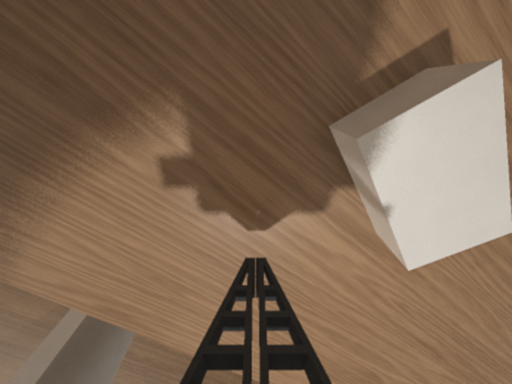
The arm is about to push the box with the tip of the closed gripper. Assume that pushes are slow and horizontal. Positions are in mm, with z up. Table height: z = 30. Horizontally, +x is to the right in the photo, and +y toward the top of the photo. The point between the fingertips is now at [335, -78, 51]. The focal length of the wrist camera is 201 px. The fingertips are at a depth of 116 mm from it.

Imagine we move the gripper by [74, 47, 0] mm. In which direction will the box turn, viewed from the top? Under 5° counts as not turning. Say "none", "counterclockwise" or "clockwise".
none

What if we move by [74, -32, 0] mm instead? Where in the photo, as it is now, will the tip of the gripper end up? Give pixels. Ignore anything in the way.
[370, 296]

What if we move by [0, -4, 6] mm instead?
[255, 273]

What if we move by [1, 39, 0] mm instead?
[258, 201]
